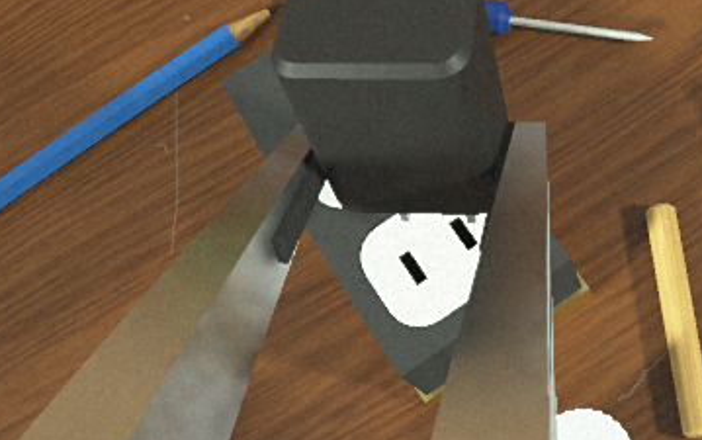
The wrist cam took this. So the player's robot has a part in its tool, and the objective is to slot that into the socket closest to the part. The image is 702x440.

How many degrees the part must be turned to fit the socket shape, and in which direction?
37° counterclockwise
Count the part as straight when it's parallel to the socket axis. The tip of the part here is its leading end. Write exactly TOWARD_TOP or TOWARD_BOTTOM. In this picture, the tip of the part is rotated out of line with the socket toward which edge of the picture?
TOWARD_BOTTOM
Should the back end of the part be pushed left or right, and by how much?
Left, 2°
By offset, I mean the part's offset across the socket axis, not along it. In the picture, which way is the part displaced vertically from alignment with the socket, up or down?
Up
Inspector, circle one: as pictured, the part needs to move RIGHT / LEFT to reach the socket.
Left
